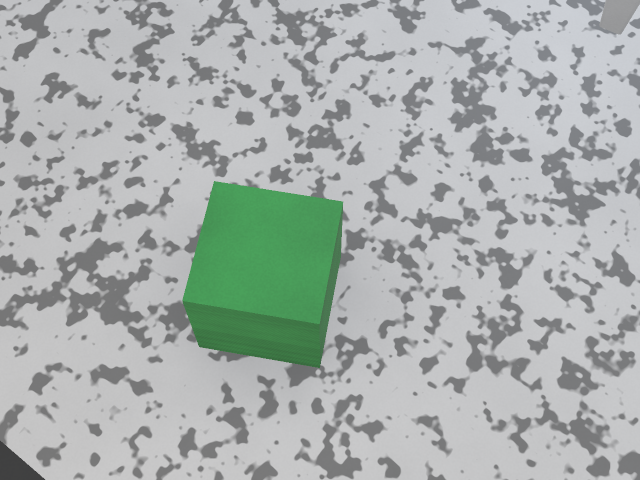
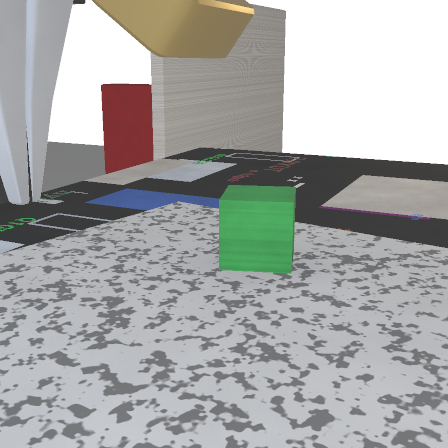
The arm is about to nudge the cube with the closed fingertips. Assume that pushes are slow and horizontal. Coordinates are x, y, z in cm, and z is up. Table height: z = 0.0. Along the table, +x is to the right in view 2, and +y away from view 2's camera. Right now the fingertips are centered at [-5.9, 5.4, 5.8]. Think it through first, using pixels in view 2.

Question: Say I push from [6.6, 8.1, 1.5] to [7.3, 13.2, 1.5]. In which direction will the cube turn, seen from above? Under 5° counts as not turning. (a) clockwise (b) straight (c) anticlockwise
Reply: Center of mass: [258, 227]
Path: [278, 268] to [283, 240]
Looking along the push, its line passes 1.6 cm right of the center of mass.
Pushing on the right turns it counterclockwise.
Answer: c
